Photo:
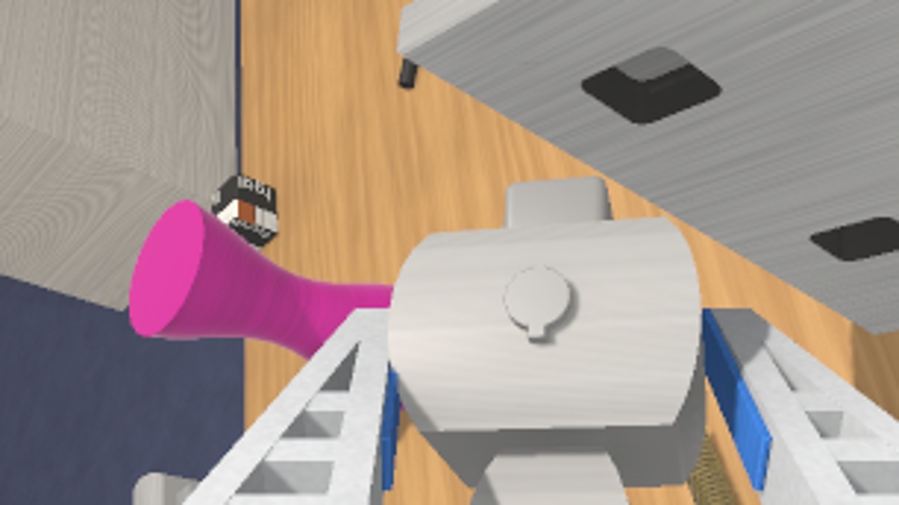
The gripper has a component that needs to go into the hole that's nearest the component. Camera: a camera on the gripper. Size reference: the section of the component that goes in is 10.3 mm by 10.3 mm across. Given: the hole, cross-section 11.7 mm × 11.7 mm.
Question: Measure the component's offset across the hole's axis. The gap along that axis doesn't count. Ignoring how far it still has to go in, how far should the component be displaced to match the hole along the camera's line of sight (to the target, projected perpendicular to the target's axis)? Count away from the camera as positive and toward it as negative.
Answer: -1 mm

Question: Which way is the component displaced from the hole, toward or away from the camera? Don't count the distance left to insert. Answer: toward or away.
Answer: away

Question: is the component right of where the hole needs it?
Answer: no

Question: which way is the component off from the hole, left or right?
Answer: left

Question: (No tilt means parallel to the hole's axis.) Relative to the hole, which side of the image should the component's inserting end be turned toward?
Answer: Right

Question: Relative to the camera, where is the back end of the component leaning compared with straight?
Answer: Toward the camera

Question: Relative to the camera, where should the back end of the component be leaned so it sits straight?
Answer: Away from the camera

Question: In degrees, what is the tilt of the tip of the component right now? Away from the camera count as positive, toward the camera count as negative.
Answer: +4°

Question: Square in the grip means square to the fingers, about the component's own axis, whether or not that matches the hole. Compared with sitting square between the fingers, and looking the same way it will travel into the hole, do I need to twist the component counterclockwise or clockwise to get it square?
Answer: clockwise

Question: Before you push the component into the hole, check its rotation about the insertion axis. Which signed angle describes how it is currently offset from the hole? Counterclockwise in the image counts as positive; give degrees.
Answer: -32°

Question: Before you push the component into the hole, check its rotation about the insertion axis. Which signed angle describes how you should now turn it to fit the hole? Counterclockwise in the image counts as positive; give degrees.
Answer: +32°
